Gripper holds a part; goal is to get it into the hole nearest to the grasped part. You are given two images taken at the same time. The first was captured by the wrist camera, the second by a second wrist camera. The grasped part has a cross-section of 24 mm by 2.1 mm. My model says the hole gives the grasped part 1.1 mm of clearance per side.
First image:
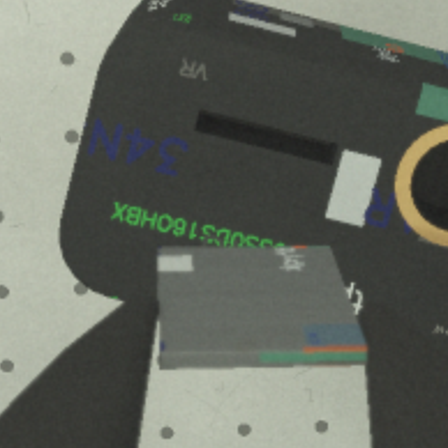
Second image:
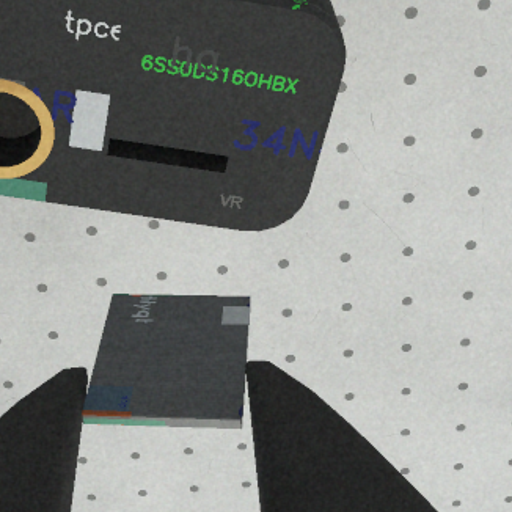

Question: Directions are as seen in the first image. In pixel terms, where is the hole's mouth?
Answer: [266, 137]
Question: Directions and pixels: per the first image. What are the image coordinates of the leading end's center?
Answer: [244, 253]
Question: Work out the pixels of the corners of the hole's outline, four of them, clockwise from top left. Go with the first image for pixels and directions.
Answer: [199, 109], [338, 143], [332, 165], [194, 130]
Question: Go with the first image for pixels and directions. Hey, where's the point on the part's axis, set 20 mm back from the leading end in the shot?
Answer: [256, 314]
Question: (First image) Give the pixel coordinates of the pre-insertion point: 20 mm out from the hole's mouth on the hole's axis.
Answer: [265, 170]
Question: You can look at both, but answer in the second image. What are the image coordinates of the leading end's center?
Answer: [181, 299]
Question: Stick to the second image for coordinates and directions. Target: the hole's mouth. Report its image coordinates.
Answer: [167, 155]
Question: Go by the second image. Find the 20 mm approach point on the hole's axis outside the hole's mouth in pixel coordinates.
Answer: [167, 203]
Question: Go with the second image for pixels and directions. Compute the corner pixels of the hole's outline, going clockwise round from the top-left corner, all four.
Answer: [109, 138], [228, 156], [224, 173], [107, 155]
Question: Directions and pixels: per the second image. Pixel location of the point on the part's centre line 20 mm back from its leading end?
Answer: [169, 371]
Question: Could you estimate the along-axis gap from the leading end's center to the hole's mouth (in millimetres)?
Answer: 55.0
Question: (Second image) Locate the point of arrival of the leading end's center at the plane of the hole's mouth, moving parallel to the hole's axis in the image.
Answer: [179, 150]
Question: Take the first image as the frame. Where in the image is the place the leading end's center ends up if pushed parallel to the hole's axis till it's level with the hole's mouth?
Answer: [252, 143]
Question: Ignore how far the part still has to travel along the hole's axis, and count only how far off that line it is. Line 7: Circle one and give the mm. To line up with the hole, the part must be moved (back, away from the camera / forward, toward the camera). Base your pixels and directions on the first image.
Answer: Forward, toward the camera, 1.3 mm
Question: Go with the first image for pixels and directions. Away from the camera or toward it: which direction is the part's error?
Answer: Away from the camera.
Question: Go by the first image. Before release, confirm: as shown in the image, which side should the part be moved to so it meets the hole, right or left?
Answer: Right
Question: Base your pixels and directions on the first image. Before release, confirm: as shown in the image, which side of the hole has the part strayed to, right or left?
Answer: Left
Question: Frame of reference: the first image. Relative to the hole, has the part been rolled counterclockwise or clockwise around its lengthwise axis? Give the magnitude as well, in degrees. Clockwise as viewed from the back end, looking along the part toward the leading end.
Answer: 13° counterclockwise
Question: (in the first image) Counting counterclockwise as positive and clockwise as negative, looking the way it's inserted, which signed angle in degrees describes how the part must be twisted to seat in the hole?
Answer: -13°
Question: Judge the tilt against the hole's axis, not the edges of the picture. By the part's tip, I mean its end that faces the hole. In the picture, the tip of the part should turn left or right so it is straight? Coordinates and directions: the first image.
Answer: right
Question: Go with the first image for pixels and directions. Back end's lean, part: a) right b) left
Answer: a
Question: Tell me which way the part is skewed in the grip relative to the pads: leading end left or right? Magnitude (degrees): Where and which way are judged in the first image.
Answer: 6° left
